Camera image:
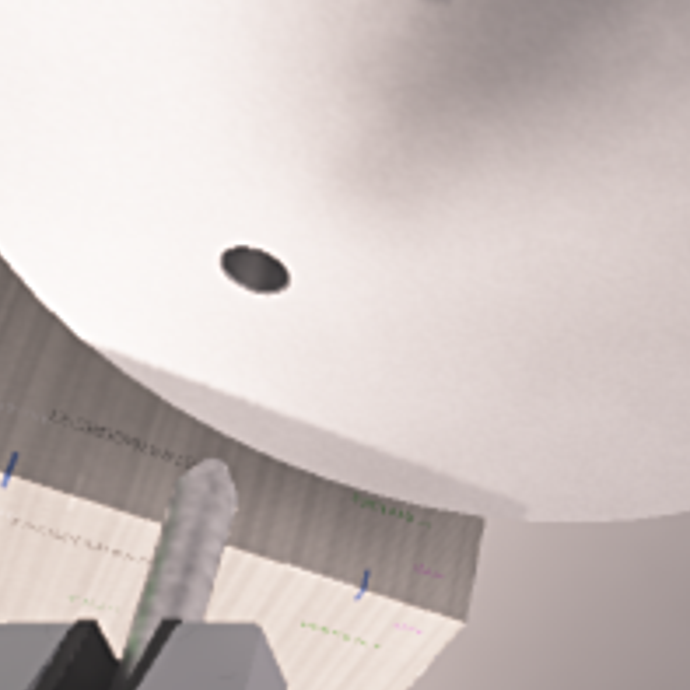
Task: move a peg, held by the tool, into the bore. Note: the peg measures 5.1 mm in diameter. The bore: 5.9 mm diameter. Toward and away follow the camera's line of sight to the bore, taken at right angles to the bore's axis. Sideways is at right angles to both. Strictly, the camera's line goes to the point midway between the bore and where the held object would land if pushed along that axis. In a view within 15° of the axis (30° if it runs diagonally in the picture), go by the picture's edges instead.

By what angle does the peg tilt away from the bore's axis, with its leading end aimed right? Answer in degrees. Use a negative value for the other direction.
0
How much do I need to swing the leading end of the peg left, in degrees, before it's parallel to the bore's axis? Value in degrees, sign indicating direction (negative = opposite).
0
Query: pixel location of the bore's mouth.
(255,270)
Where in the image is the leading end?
(215,465)
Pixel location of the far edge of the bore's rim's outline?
(249,289)
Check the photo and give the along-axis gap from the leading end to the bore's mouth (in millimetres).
23.1 mm
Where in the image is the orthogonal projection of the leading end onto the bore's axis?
(195,464)
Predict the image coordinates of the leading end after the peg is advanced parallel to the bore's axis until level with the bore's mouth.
(273,271)
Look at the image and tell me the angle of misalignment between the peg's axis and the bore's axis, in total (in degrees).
0°
